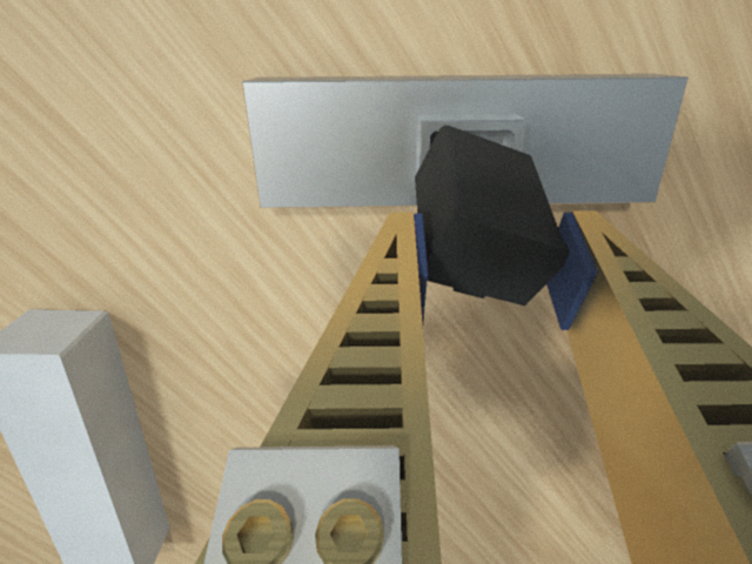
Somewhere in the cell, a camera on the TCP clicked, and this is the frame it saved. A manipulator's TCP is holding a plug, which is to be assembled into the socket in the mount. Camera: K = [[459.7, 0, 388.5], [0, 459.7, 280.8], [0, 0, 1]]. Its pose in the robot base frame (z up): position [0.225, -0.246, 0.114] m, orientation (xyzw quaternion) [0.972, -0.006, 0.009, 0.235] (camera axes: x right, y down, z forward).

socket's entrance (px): (470, 160)
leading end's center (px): (472, 168)
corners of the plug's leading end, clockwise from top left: (442, 122), (534, 155), (497, 207), (412, 180)
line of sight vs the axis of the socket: 17°
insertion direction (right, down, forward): [-0.02, -0.46, 0.89]
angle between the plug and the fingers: 0°
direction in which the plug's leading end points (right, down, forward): [-0.01, -0.75, 0.66]
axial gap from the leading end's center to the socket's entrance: 23.7 mm
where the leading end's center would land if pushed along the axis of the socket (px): (455, 146)

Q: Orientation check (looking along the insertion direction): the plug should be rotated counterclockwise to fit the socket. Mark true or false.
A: True

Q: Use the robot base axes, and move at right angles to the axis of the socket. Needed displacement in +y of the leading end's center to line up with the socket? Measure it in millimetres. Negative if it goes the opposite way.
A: -3.7

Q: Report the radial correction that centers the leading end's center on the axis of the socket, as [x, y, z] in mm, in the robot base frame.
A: [4.2, -3.7, 0.0]

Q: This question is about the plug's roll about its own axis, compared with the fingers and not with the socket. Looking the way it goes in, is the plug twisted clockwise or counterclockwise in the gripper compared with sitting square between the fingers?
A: It's twisted clockwise in the gripper.

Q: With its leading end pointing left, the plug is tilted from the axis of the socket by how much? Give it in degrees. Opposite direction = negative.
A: -1

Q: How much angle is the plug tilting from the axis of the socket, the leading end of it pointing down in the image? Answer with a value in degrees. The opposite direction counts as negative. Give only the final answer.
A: -22

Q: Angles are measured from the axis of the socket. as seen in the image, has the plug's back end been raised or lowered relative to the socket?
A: it's been lowered.

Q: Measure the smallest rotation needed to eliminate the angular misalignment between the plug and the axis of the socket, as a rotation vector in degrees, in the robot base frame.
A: [-22, 1, 0]

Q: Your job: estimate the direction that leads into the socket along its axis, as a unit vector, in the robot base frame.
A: [0.00, 0.00, -1.00]

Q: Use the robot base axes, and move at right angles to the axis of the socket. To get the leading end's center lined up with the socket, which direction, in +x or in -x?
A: +x

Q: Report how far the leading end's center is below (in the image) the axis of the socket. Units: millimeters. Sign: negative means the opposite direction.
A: -3.7

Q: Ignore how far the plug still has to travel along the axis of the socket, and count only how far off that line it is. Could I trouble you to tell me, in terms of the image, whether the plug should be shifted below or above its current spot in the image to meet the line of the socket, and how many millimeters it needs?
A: Below, 3.7 mm
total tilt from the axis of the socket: 22°
